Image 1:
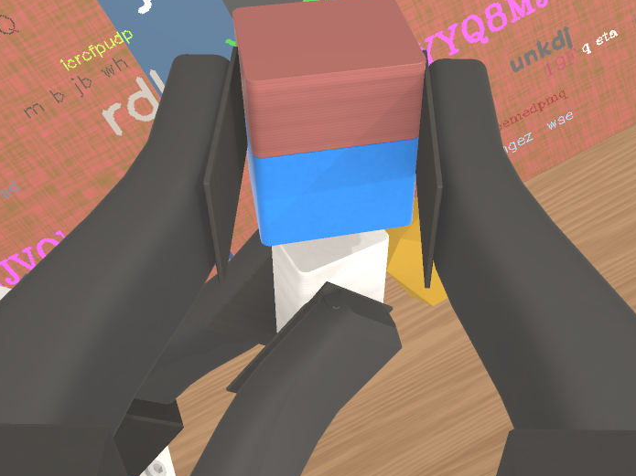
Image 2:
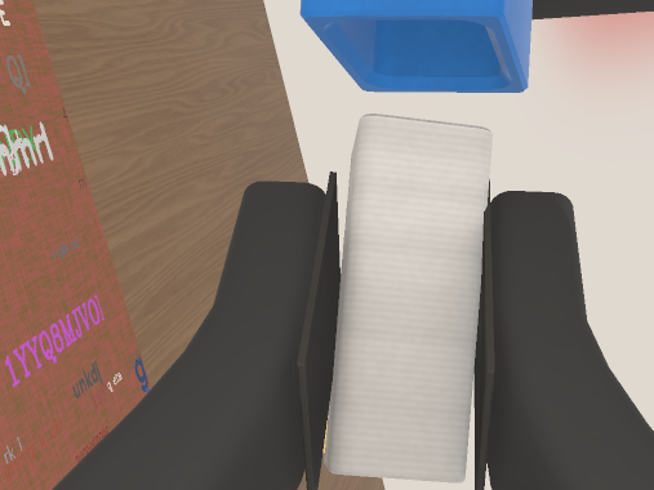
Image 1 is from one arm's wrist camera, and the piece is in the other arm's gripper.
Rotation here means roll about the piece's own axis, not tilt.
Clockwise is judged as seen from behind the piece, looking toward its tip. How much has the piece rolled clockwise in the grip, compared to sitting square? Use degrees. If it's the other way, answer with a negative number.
7
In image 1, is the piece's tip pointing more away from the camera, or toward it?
toward
